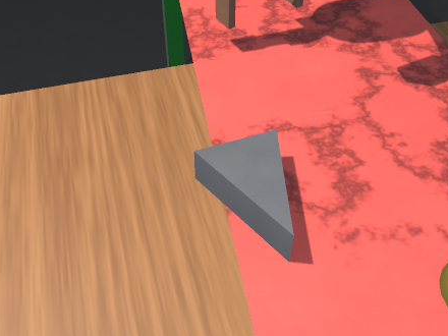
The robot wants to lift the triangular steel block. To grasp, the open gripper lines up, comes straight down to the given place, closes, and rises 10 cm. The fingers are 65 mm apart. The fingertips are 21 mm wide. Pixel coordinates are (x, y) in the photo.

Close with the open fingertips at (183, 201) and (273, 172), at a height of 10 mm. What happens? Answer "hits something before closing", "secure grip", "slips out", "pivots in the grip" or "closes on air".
hits something before closing
